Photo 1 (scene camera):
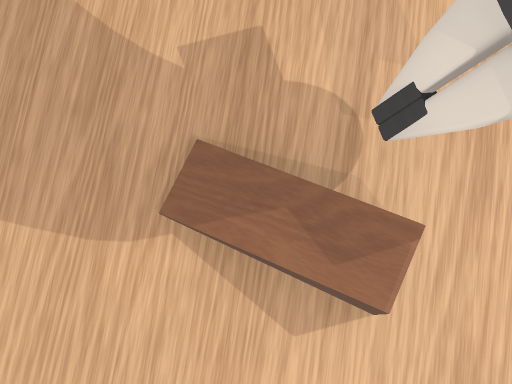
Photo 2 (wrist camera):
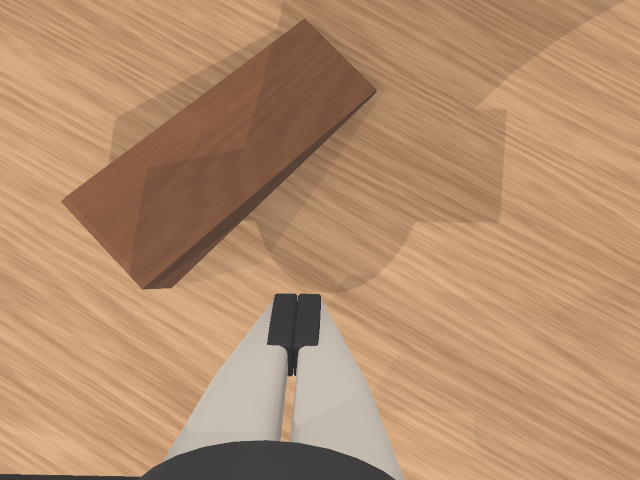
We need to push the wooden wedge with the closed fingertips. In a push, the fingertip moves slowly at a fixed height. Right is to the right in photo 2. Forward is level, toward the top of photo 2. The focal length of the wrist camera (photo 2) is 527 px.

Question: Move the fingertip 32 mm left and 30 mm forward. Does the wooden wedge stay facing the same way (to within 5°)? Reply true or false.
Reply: false

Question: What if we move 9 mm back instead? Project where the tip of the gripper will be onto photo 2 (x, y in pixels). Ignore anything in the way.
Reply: (298, 337)
